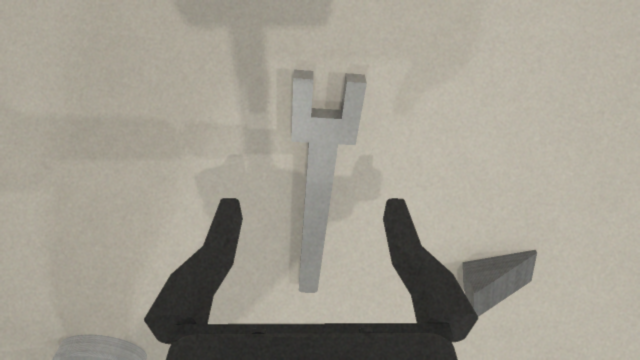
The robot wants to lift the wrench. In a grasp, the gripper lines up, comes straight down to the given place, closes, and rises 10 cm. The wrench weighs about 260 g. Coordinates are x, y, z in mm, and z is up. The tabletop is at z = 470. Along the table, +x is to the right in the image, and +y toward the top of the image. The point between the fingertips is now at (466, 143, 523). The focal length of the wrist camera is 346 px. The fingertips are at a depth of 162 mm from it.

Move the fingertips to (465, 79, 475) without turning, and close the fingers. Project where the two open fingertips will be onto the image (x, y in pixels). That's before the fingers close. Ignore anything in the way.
(264, 222) and (360, 223)

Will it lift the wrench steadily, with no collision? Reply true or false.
true

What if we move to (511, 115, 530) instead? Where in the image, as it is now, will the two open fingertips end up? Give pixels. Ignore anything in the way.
(336, 257) and (466, 257)

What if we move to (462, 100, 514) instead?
(248, 250) and (365, 250)

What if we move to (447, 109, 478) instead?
(230, 195) and (336, 195)

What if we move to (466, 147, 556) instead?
(226, 265) and (398, 264)
